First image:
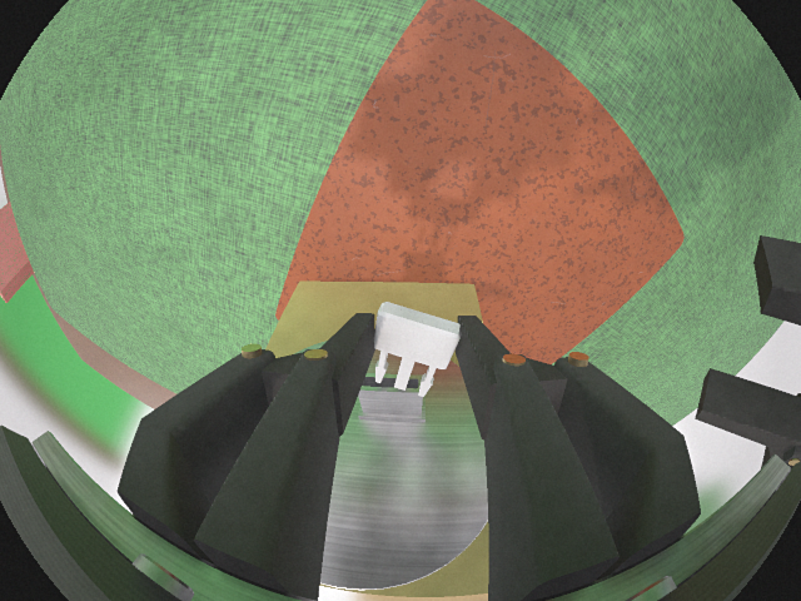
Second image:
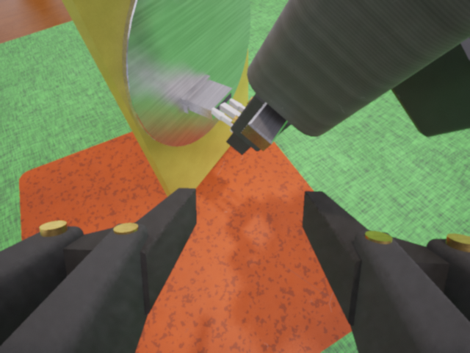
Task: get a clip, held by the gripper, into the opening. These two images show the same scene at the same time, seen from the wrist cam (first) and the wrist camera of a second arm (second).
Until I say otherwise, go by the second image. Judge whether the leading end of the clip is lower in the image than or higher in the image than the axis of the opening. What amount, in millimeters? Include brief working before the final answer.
Tip at (221, 105), opening at (222, 103)
Gap along the axis ≈ 2.4 mm
Pushed straight in, it lands at (218, 104)
Its miss has a component of 2.1 px toward the bottom of the picture
Scale that way ≈ 1.43 px/mm
Offset = 2.1 / 1.43 = 1.5 mm
Answer: lower, 1.5 mm

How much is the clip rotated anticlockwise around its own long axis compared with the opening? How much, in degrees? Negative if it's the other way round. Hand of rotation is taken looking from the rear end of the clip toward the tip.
-12

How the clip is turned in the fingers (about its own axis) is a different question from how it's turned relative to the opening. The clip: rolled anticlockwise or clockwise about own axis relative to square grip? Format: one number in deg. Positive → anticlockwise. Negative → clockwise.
-12

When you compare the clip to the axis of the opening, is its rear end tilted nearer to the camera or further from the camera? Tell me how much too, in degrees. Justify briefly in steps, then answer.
If it were straight, the clip would be seen about 62° from end-on
It's seen about 57° from end-on
Its rear end leans 62 - 57 = 5° nearer to the camera, so its tip points further from the camera
Answer: nearer, 5°

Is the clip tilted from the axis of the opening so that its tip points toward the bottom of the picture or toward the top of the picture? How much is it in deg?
up, 10°

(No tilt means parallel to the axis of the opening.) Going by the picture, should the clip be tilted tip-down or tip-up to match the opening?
tip-down

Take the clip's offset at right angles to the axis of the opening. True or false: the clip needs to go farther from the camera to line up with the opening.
True

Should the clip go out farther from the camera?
Yes
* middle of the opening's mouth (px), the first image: (390, 382)
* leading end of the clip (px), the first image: (400, 385)
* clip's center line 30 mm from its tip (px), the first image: (416, 334)
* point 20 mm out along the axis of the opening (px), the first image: (387, 352)
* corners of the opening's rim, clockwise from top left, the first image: (363, 376), (418, 378), (418, 388), (361, 386)
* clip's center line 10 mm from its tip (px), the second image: (232, 112)
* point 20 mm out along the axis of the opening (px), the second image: (246, 113)
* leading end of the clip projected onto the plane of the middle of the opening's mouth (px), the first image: (400, 388)
